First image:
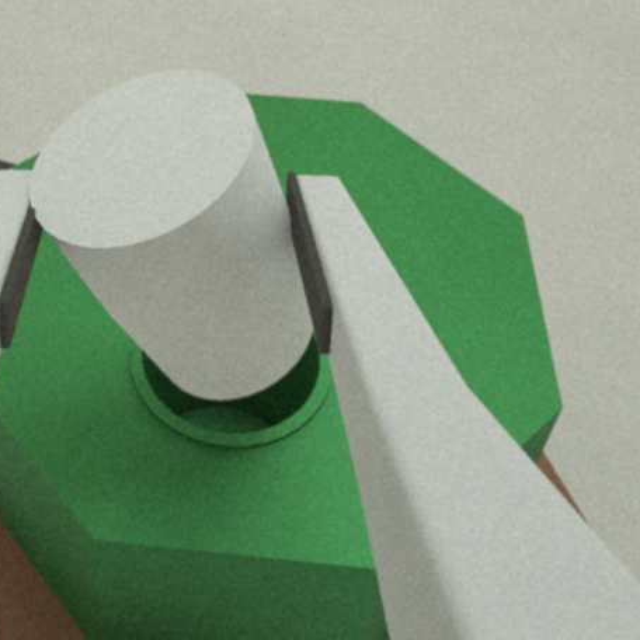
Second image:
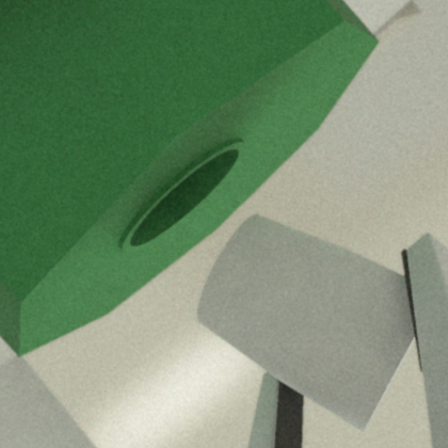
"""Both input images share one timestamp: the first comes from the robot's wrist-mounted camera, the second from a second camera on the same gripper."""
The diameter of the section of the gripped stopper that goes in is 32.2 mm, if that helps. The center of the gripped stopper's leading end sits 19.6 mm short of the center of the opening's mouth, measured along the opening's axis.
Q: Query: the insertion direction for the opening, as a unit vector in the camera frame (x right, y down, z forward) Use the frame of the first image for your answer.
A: [-0.01, 0.75, 0.66]
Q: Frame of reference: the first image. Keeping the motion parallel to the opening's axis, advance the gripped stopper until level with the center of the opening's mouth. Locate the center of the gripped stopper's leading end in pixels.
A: (228, 394)
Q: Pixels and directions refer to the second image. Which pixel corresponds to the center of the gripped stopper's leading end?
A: (230, 269)
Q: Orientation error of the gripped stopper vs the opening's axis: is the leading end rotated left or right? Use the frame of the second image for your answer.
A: left
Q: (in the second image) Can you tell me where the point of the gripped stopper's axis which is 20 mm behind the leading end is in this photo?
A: (309, 312)
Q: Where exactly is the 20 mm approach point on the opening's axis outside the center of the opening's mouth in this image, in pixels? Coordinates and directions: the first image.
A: (236, 285)
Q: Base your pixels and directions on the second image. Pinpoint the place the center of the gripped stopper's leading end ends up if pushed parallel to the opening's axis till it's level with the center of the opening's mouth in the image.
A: (170, 202)
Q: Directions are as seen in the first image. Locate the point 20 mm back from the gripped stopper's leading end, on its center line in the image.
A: (194, 252)
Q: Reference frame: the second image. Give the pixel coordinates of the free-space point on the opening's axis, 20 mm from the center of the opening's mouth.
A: (243, 264)
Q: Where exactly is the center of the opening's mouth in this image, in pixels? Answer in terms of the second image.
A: (185, 198)
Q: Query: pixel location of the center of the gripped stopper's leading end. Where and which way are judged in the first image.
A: (234, 327)
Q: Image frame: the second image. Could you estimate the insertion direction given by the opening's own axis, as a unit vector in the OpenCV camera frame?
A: [-0.67, -0.75, -0.04]
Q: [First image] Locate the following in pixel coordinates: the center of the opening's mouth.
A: (230, 354)
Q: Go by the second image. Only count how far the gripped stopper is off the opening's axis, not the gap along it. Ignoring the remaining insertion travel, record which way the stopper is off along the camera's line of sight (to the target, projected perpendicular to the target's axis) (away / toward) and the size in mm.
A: Toward, 7.9 mm
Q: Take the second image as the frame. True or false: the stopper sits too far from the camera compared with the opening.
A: False
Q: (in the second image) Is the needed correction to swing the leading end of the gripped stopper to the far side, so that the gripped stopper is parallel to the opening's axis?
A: no
